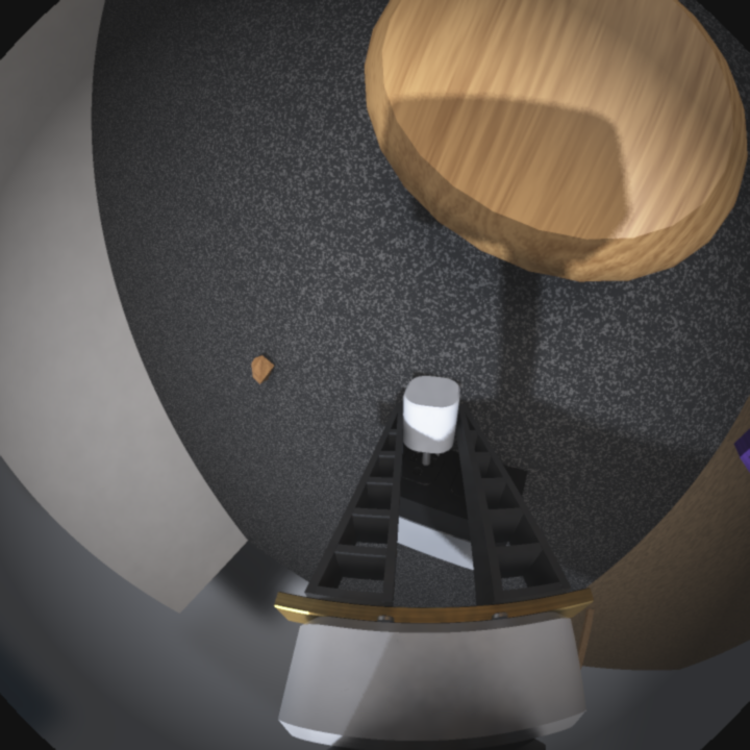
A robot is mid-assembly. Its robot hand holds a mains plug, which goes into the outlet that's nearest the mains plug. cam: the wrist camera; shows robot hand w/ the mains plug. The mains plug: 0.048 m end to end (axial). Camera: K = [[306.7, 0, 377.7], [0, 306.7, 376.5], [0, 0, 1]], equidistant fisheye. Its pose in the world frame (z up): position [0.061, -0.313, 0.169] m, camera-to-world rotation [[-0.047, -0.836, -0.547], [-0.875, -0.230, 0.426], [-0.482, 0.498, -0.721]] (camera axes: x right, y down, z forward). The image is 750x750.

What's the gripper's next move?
Tilt the mains plug's rear end 4° to the near side, pivoting on its tip. Roll it 13° clockwise, as seen from its rear end. Move the mains plug 3.9 mm left and 1.5 mm to the far side. Then slide it straight in.
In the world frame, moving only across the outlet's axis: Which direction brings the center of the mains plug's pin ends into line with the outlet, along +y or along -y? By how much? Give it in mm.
4.2 mm +y
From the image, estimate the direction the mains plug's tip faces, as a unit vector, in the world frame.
[-1.00, -0.02, 0.08]
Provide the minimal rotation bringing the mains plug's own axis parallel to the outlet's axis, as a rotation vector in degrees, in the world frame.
[0, -4, 0]
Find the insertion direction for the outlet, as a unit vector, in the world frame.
[-1.00, -0.03, 0.00]
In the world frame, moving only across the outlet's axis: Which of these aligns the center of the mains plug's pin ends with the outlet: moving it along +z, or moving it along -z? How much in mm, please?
0.0 mm
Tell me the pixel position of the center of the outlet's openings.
[421, 464]
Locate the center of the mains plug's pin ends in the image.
[427, 456]
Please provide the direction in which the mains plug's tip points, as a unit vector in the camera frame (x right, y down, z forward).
[0.03, 0.88, 0.48]
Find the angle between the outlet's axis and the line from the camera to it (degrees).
41
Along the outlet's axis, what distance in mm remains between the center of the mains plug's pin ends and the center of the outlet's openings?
9.8 mm
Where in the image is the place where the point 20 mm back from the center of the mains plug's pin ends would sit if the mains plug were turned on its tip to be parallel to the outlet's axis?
[428, 433]
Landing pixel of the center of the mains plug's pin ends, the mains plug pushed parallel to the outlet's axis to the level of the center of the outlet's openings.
[426, 466]
